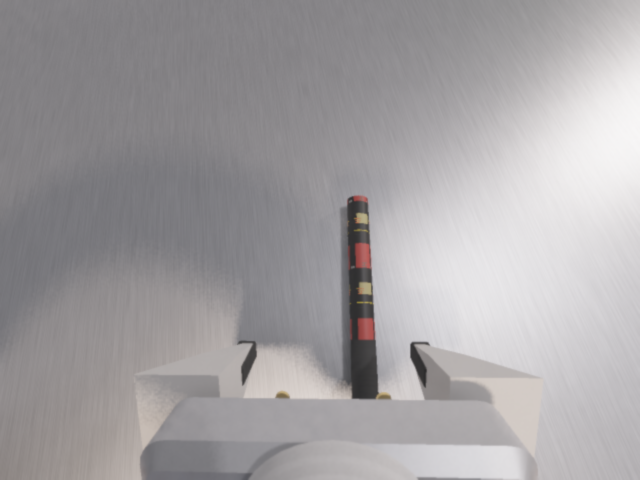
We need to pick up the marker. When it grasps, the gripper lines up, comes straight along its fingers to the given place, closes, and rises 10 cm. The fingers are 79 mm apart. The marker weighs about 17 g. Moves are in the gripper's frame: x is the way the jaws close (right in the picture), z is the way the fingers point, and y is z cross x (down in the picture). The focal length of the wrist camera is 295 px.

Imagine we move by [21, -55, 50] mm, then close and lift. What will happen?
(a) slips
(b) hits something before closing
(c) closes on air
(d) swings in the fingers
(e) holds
c

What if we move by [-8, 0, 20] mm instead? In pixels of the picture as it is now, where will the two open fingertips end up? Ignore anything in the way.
[251, 331] and [386, 331]

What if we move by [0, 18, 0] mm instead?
[258, 381] and [408, 382]

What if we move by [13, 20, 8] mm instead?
[284, 374] and [428, 376]
